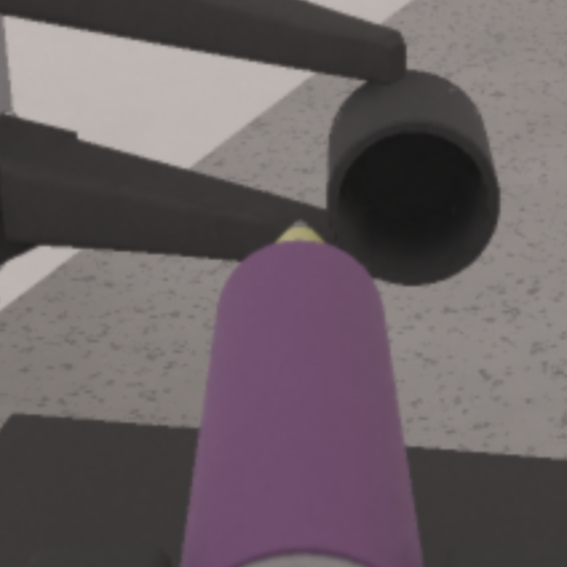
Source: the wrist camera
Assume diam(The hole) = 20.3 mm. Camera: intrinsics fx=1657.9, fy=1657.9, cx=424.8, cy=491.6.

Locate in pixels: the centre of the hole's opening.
(413,205)
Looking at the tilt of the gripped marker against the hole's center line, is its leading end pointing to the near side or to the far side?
Far side
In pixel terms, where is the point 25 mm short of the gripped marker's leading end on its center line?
(300,289)
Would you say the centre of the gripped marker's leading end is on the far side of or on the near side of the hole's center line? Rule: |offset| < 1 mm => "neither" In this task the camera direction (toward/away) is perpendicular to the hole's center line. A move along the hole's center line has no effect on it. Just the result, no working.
Near side
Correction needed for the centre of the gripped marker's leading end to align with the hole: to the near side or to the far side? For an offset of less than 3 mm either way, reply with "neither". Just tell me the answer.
Far side
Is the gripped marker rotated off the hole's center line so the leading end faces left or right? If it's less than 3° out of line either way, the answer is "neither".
neither
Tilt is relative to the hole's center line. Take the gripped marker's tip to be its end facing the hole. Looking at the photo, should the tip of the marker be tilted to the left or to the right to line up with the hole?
To the right.
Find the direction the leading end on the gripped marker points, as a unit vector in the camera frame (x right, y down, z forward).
[-0.07, -0.41, 0.91]
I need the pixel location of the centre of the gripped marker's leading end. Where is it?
(300,228)
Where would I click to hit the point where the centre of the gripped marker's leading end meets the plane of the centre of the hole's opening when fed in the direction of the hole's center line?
(304,177)
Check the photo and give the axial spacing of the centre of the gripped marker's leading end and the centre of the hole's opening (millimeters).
19.4 mm
